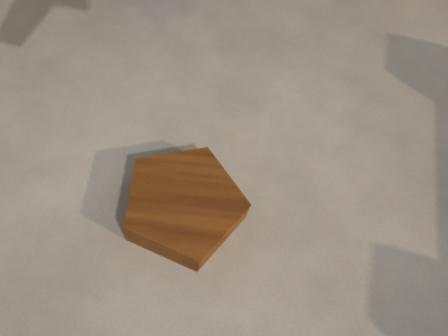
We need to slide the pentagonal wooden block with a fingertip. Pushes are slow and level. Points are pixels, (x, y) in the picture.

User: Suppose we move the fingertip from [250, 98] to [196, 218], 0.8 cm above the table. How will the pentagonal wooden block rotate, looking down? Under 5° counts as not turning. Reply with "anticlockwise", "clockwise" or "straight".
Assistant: clockwise
